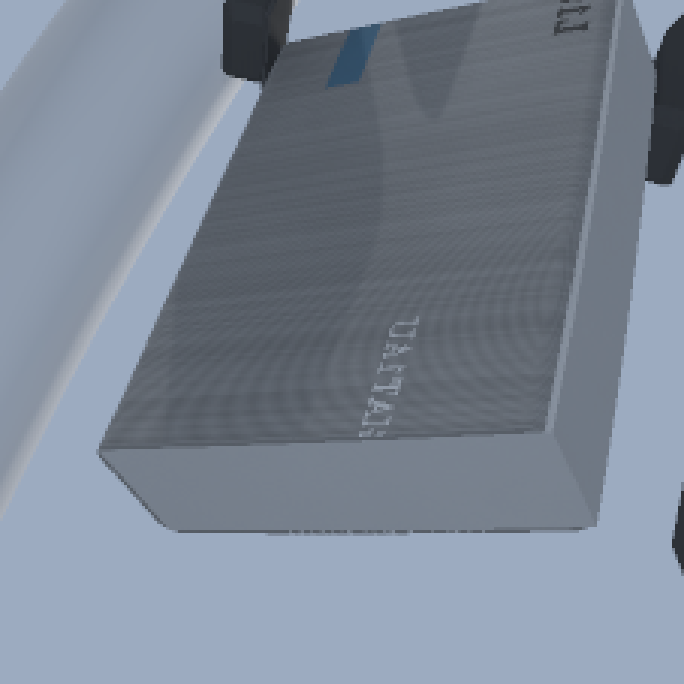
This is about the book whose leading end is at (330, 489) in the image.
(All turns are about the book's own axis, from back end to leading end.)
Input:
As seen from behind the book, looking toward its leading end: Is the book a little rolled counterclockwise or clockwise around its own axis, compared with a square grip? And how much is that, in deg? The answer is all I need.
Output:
Clockwise, 29.6°

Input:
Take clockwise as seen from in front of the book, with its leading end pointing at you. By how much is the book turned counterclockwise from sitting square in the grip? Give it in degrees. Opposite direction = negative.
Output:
29.6

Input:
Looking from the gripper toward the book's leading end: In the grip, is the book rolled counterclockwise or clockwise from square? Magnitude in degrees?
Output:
Clockwise, 29.6°
